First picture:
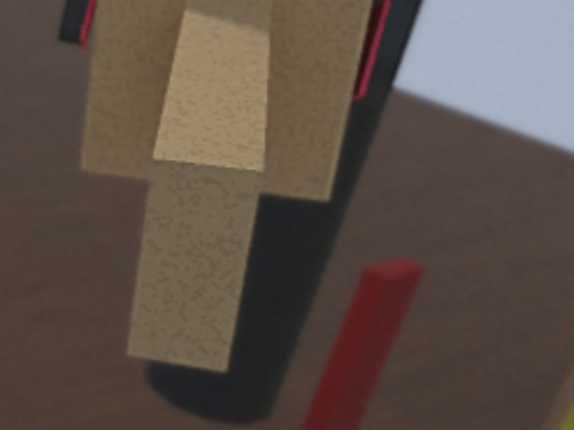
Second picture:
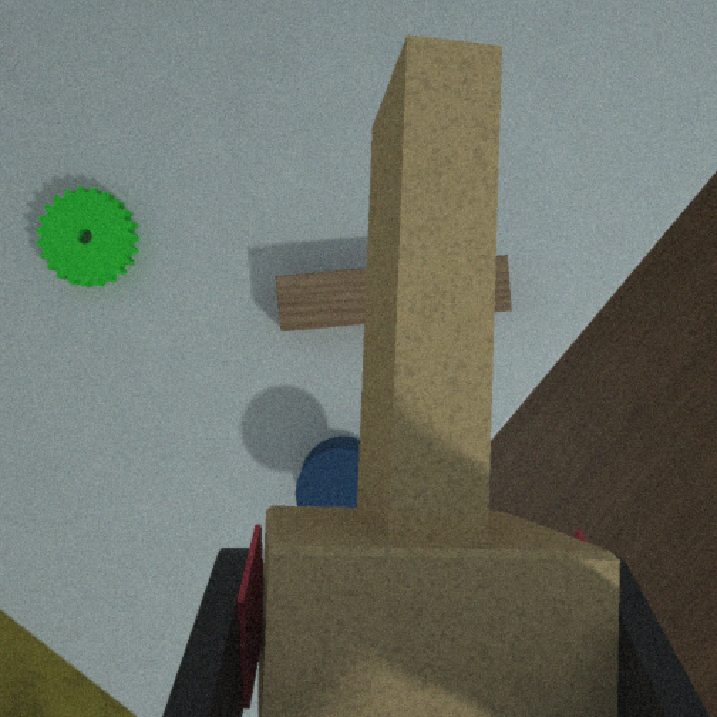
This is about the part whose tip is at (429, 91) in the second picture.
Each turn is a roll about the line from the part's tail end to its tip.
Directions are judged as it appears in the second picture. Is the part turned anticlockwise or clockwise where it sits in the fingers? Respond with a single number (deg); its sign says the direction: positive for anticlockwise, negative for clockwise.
-8

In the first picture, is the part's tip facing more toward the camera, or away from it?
Toward

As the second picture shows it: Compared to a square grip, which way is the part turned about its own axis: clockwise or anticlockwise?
Clockwise

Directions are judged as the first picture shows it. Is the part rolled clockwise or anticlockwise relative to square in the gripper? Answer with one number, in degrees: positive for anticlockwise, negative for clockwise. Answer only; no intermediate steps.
8

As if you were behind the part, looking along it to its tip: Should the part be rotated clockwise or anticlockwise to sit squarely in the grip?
Anticlockwise
